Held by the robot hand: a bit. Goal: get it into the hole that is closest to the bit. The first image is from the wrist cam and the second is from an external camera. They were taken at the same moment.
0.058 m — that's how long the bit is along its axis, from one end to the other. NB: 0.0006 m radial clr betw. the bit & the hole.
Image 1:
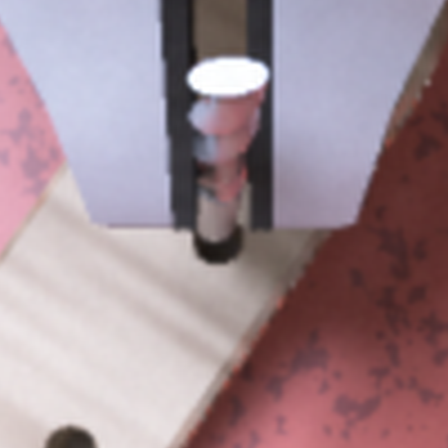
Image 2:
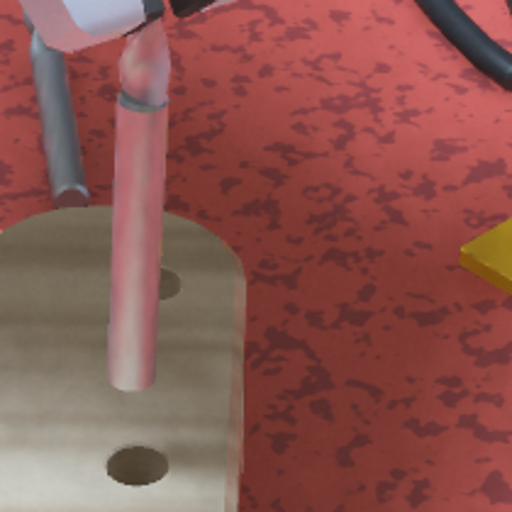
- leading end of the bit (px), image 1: [214, 220]
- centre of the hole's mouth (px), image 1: [217, 239]
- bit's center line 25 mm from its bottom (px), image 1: [218, 178]
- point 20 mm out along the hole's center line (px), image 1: [211, 206]
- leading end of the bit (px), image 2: [131, 380]
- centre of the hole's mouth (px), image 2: [137, 464]
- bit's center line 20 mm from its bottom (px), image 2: [140, 163]
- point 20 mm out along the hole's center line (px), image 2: [134, 257]
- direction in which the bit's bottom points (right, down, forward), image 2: [-0.10, 0.79, 0.60]
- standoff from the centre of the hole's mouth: 8.1 mm
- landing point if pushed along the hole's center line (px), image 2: [132, 460]
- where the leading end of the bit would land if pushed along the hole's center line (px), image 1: [217, 233]
